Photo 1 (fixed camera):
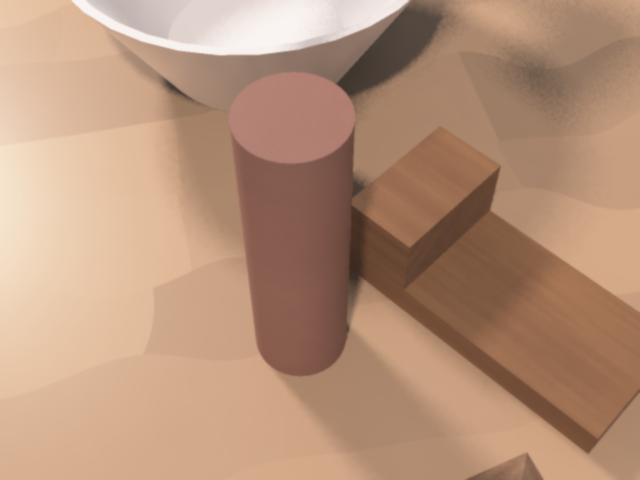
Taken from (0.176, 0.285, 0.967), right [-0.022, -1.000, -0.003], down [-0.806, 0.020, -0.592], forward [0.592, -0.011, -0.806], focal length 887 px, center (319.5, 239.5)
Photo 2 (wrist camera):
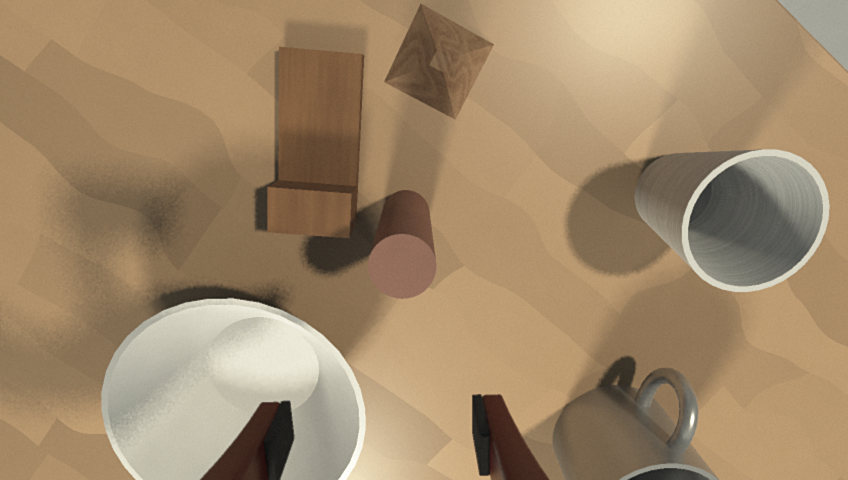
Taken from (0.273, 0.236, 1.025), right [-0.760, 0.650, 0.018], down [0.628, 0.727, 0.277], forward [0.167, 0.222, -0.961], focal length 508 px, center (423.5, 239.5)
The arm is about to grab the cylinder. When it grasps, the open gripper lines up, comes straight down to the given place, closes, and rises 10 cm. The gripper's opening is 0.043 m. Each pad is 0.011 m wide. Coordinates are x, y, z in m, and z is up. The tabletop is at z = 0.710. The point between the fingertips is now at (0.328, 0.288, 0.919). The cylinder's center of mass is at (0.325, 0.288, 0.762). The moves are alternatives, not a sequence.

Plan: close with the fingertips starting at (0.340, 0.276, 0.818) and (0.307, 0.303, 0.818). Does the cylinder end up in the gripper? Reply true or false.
false

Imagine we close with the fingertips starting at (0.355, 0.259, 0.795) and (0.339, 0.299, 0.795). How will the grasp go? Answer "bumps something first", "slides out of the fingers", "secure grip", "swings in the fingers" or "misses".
bumps something first

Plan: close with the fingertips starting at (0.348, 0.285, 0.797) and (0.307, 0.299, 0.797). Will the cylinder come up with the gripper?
Yes

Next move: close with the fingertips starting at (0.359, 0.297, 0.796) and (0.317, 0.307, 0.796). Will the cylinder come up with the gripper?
No

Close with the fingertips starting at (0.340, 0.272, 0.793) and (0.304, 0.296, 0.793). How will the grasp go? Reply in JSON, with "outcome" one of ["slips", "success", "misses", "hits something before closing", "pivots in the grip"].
{"outcome": "success"}

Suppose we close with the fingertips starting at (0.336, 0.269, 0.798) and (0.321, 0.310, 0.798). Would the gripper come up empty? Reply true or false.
false

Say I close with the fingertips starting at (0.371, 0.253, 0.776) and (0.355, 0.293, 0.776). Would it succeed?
No.

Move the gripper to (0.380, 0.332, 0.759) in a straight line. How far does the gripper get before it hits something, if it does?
About 0.162 m

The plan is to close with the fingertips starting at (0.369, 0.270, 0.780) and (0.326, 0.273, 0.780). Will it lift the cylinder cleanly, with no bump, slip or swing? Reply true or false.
false

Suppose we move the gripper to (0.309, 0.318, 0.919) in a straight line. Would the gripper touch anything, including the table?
No.
